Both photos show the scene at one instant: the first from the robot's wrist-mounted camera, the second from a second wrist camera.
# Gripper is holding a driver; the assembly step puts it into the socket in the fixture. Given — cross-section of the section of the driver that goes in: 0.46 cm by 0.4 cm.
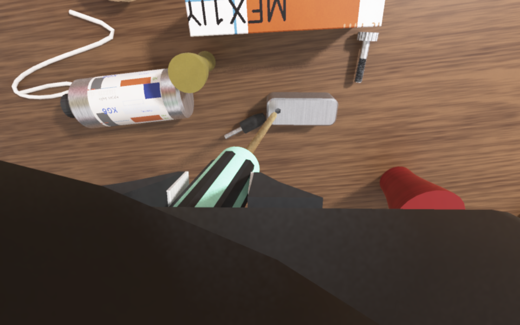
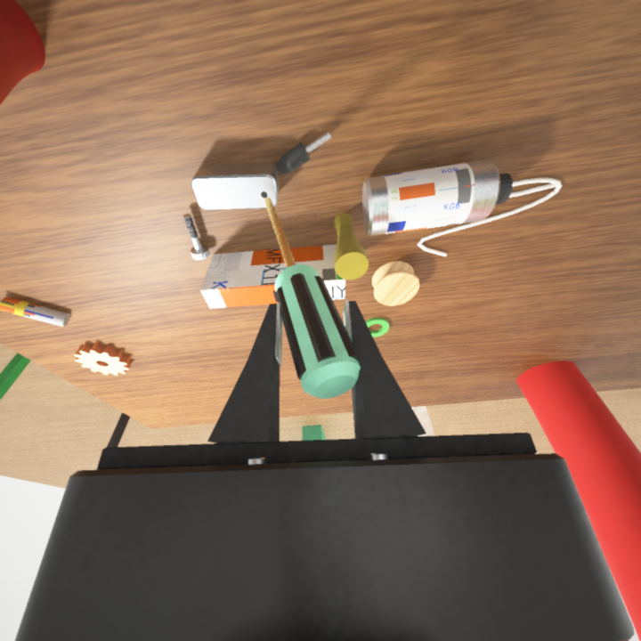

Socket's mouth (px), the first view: (277, 111)
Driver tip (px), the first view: (274, 114)
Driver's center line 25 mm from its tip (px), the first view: (266, 125)
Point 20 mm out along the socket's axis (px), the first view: (279, 119)
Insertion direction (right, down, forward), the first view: [0.01, -0.46, 0.89]
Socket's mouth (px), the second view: (264, 194)
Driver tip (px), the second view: (267, 200)
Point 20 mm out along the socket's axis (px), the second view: (261, 209)
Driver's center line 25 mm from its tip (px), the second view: (274, 219)
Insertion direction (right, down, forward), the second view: [-0.03, -0.77, 0.64]
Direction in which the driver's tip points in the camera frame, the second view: [-0.27, -0.74, 0.62]
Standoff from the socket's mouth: 0.85 cm
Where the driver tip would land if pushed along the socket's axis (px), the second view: (268, 194)
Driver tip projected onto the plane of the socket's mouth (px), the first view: (273, 111)
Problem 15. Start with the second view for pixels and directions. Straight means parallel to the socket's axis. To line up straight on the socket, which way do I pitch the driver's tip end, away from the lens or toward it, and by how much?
Toward the lens, 5°
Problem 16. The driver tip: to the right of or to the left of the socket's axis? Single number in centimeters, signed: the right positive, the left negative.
0.29
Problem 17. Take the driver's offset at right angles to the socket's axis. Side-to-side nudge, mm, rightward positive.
-2.9 mm
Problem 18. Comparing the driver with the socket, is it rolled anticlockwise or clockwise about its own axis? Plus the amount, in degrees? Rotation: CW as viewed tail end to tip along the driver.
Can't tell exactly from this view: probably between 8° clockwise and 26° anticlockwise. A closer look or another angle would help.
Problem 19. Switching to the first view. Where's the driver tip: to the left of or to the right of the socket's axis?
Left
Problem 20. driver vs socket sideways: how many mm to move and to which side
3.2 mm, right
